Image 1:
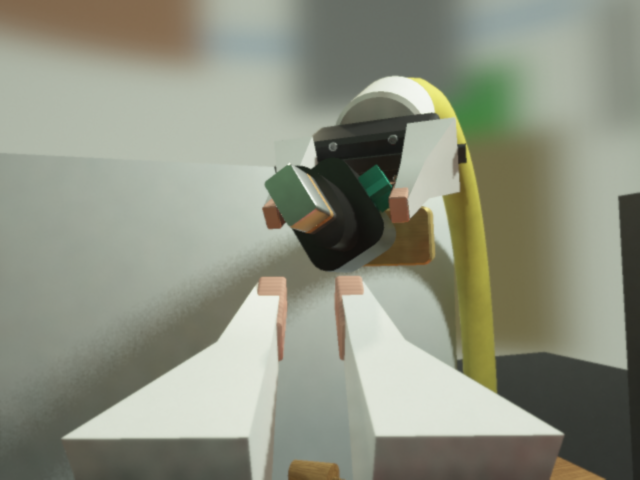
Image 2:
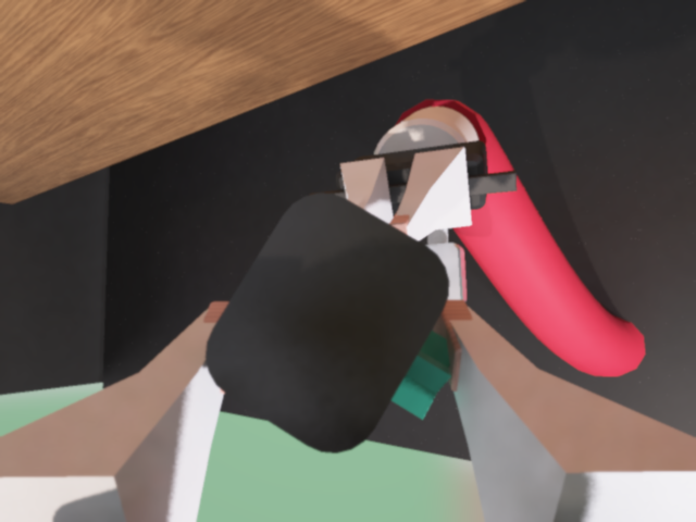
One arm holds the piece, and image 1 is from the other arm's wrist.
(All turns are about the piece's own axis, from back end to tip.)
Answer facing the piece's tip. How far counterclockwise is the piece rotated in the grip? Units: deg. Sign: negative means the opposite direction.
32
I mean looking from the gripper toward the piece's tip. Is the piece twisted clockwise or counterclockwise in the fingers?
clockwise
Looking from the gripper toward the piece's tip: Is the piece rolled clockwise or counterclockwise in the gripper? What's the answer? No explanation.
clockwise
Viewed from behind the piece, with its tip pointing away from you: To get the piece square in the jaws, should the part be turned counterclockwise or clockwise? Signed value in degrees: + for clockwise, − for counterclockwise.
-32
